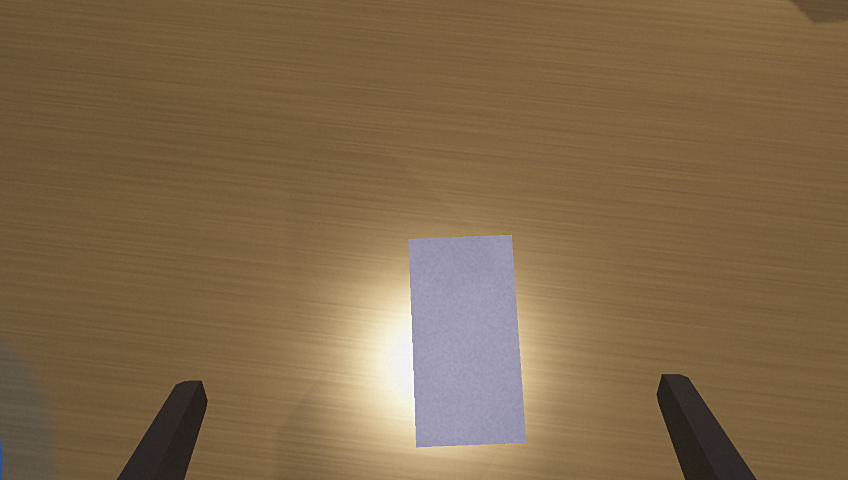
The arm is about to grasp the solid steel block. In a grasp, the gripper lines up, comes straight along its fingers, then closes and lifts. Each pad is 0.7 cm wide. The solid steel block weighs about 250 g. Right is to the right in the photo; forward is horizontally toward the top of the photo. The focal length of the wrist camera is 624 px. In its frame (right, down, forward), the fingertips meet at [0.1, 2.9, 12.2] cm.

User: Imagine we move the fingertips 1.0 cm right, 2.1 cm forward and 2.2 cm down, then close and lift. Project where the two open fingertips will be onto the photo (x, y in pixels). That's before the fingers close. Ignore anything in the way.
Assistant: [287, 297] and [662, 291]

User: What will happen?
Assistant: The fingers miss it, and close on air.

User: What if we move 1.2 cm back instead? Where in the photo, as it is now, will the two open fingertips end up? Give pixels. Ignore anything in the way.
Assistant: [200, 454] and [663, 447]

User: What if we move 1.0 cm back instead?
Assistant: [201, 443] and [663, 437]

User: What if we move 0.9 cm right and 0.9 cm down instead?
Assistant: [260, 389] and [686, 383]

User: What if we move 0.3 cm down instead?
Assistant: [212, 390] and [654, 383]

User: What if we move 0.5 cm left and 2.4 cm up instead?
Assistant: [118, 396] and [681, 388]

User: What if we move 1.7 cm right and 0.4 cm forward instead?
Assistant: [291, 368] and [743, 362]

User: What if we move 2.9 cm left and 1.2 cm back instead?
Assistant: [50, 452] and [511, 446]
